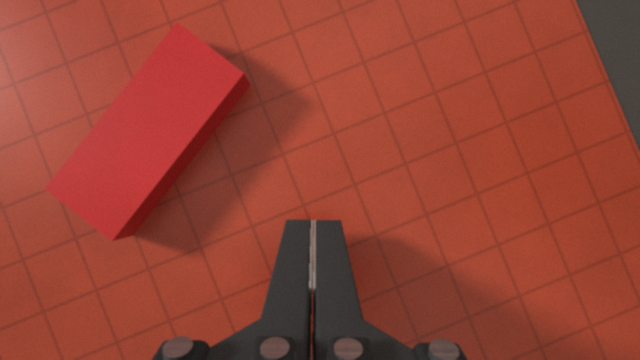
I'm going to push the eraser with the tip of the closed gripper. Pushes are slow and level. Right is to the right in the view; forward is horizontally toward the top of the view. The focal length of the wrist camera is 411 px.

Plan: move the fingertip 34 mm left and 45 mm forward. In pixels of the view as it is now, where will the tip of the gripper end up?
(191, 96)

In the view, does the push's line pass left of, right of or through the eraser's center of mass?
Right of it

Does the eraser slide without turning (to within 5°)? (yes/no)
no

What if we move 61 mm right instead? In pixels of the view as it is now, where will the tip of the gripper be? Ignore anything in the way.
(527, 254)
